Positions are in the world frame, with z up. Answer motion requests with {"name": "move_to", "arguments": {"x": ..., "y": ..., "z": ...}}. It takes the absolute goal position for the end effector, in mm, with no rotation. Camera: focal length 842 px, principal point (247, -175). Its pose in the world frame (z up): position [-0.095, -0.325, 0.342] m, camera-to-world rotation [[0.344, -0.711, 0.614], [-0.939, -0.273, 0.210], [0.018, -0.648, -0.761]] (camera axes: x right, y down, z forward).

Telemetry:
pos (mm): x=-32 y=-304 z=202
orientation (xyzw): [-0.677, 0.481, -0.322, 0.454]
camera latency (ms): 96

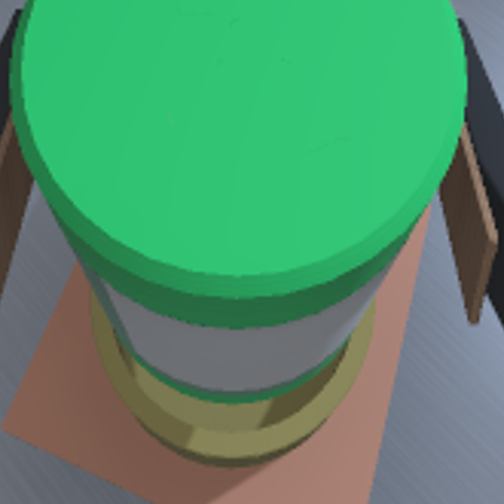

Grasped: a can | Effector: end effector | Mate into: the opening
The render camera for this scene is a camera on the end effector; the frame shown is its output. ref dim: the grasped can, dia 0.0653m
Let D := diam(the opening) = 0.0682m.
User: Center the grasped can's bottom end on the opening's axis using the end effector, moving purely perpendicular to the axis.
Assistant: {"name": "move_to", "arguments": {"x": -32, "y": -304, "z": 202}}
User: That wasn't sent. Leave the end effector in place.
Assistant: {"name": "move_to", "arguments": {"x": -32, "y": -304, "z": 202}}
